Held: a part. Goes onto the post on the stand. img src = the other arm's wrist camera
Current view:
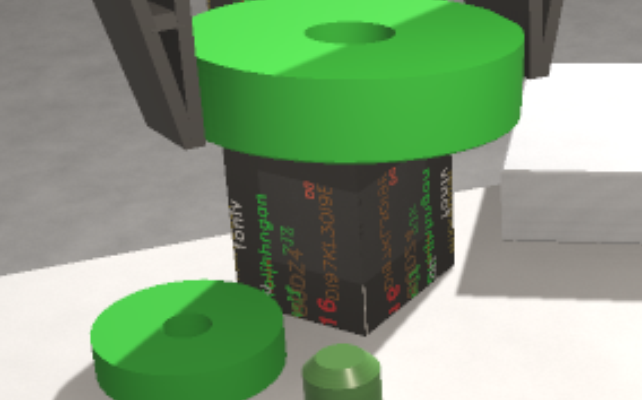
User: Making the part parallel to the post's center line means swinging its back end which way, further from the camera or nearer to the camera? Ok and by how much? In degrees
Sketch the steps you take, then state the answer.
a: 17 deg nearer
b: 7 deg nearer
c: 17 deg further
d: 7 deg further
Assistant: If it were straight, the part would be seen about 67° from end-on
It's seen about 74° from end-on
Its back end leans 74 - 67 = 7° further from the camera, so its bottom points nearer to the camera
Final answer: b

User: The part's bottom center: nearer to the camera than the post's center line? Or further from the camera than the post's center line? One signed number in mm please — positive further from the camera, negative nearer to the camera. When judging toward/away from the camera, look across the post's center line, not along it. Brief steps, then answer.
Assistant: Bottom at [349, 111], post at [340, 356]
Gap along the axis ≈ 35.6 mm
Pushed straight on, it lands at [365, 351]
Its miss has a component of 3.0 px further from the camera
Scale that way ≈ 3.62 px/mm
Offset = 3.0 / 3.62 = 0.8 mm
Final answer: 0.8

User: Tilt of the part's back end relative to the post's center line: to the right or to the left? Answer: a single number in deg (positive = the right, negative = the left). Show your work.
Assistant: Bottom at [349, 111]
10 mm back along its center line: [349, 33]
If it were straight, that would be at [344, 36]
The difference has a component of 5.2 px to the right
At about 7.95 px/mm, that's 5.2 / 7.95 = 0.7 mm
Its back end leans asin(0.7 / 10) = 4° that way, so its bottom points to the left
Final answer: 4
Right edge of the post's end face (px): [365, 354]
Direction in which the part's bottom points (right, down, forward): [0.00, 0.88, 0.47]
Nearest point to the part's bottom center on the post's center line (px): [322, 116]
